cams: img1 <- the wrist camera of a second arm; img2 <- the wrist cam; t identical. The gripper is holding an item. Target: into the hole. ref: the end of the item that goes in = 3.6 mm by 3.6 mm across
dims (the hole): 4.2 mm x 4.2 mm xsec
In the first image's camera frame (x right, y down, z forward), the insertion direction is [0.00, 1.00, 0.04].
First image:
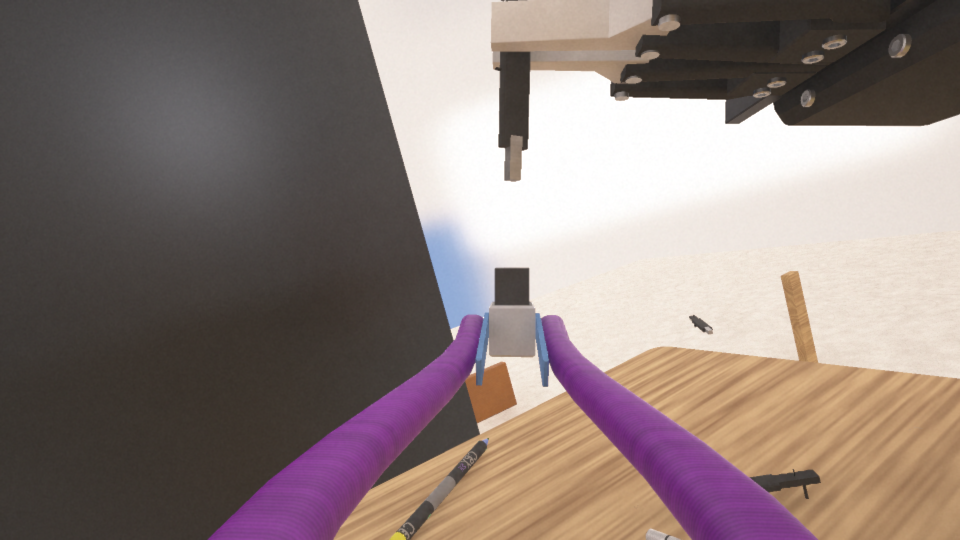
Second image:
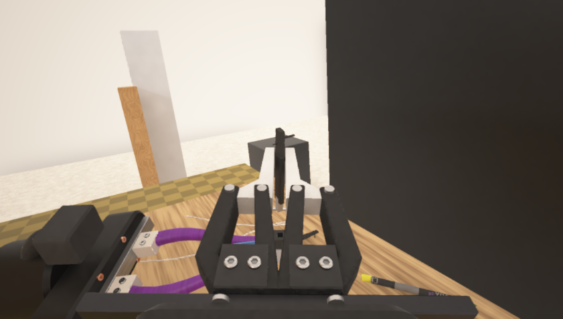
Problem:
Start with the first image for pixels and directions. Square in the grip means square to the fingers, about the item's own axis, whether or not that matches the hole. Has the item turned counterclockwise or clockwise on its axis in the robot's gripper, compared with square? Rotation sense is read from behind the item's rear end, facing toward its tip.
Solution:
Counterclockwise

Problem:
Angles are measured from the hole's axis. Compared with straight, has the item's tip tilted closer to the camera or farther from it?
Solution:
Closer to the camera.

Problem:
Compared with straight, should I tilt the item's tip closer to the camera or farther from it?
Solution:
Farther from the camera.

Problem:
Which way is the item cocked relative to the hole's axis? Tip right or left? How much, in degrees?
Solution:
Left, 1.2 degrees

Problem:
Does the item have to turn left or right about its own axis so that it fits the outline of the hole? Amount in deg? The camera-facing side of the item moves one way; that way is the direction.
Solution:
Can't tell exactly from this view: somewhere between 37.0 degrees left and 1.0 degrees left. A closer look or another angle would help.
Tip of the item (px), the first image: (512, 180)
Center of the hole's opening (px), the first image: (512, 267)
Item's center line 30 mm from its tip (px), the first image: (514, 72)
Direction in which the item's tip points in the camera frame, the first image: [-0.02, 1.00, 0.01]
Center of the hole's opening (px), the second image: (279, 234)
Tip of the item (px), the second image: (279, 210)
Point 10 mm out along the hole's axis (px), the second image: (279, 225)
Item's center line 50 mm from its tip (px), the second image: (279, 146)
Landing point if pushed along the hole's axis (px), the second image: (280, 234)
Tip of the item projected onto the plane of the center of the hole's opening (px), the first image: (512, 267)

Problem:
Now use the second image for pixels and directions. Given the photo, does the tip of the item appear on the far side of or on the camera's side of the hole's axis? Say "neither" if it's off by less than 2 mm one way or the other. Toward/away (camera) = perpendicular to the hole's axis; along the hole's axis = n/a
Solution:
neither
